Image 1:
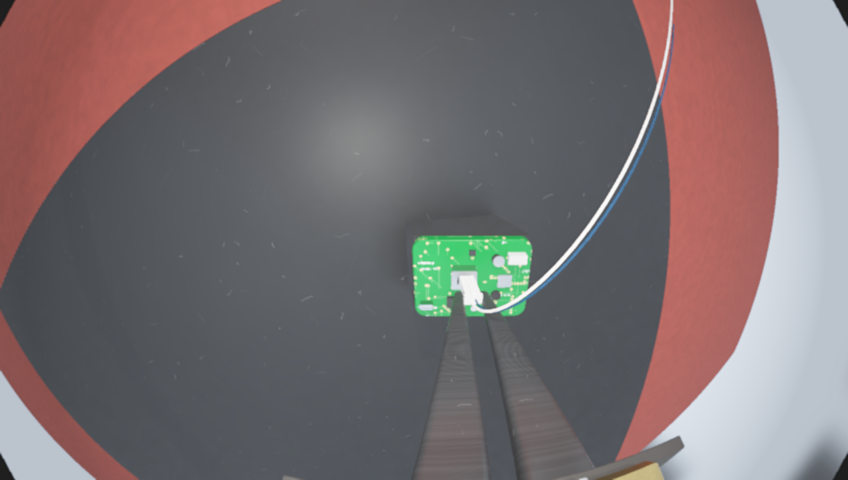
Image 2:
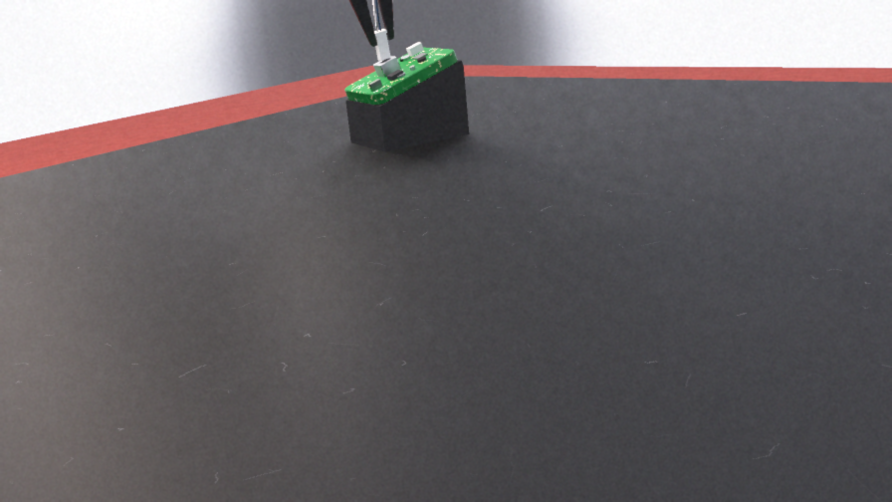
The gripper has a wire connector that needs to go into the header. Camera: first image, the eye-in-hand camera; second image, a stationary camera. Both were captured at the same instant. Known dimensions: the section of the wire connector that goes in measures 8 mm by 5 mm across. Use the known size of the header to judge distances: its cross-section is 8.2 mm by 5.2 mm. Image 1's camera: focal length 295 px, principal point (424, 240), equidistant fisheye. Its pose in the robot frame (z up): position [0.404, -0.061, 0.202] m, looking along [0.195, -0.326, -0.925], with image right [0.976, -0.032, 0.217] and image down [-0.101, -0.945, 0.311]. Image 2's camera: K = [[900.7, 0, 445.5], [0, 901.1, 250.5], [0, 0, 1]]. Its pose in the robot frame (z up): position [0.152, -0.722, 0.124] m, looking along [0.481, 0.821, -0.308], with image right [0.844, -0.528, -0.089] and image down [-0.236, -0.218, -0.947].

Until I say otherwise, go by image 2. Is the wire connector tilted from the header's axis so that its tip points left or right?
Left

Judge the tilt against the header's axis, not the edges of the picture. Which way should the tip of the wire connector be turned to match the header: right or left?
Right

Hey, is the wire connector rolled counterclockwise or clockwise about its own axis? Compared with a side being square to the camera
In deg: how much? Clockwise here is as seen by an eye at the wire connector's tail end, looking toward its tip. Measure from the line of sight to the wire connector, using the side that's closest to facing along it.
Unclear from this view: probably between 5.0 degrees clockwise and 37.0 degrees counterclockwise. I'd look again from closer, or from another side.

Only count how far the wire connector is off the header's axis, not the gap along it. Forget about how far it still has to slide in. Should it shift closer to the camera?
Yes

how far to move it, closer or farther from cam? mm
closer, 2 mm

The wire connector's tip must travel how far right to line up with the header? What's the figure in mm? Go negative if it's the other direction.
0
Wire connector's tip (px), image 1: (466, 279)
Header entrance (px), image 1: (464, 280)
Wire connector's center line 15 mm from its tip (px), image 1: (471, 294)
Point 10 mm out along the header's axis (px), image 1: (464, 288)
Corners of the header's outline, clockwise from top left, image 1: (457, 276), (471, 276), (471, 284), (457, 284)
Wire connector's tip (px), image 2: (384, 58)
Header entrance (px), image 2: (384, 60)
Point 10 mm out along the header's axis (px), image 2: (379, 47)
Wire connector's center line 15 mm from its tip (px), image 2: (380, 38)
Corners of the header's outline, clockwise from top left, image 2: (378, 63), (387, 58), (391, 58), (381, 63)
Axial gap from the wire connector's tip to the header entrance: 1 mm
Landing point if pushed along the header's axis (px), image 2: (385, 60)
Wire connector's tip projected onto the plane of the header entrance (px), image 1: (466, 278)

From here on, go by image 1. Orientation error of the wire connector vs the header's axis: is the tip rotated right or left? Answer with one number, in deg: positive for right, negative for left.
-8.2

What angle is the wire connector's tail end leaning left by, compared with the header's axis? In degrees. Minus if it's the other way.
-8.2
